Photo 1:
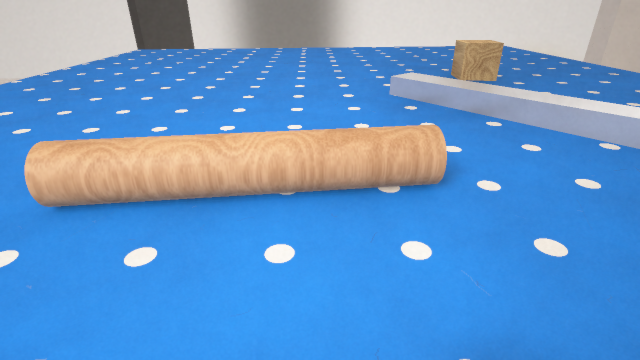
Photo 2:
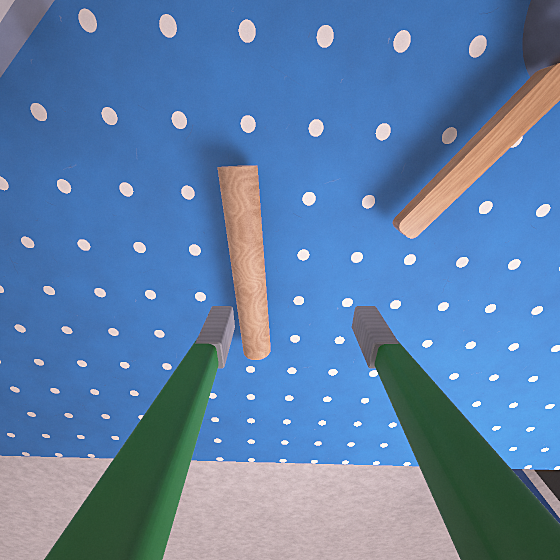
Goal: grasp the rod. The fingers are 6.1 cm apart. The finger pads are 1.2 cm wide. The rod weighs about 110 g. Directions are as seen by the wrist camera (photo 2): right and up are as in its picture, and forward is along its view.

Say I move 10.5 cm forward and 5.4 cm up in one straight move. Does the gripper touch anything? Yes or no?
Yes

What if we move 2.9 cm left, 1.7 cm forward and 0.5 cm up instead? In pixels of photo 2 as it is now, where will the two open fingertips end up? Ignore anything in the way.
[189, 304] and [294, 304]

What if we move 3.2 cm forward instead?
[243, 309] and [337, 309]

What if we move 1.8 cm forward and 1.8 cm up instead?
[239, 281] and [343, 281]

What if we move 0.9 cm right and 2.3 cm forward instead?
[256, 311] and [356, 311]
